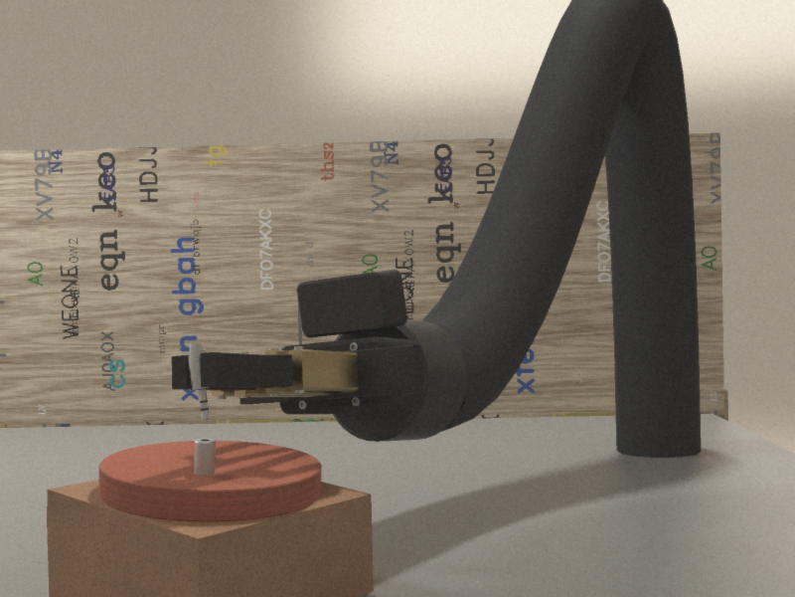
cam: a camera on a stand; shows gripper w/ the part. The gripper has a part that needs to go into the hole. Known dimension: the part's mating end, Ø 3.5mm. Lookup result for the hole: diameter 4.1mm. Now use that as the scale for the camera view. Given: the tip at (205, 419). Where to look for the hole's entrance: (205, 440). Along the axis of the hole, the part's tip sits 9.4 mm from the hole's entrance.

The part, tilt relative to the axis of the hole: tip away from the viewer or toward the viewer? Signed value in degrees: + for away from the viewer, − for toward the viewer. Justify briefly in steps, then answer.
If it were straight, the part would be seen about 79° from end-on
It's seen about 87° from end-on
Its back end leans 87 - 79 = 8° away from the viewer, so its tip points toward the viewer
Answer: -8
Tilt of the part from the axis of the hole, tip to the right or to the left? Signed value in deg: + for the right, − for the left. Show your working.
Tip at (205, 419)
30 mm back along its center line: (197, 353)
If it were straight, that would be at (207, 353)
The difference has a component of 10.5 px to the left
At about 2.27 px/mm, that's 10.5 / 2.27 = 4.6 mm
Its back end leans asin(4.6 / 30) = 9° that way, so its tip points to the right
Answer: 9
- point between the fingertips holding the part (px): (193, 370)
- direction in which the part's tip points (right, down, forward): [0.13, 0.99, -0.03]
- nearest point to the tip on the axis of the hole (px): (205, 419)
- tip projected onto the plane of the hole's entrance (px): (205, 440)
